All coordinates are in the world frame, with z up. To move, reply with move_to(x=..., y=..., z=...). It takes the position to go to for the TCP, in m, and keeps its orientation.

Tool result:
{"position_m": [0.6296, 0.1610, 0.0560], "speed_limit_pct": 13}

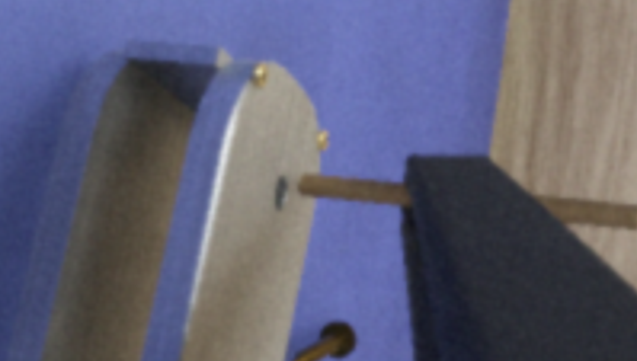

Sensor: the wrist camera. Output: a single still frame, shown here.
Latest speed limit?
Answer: 13%
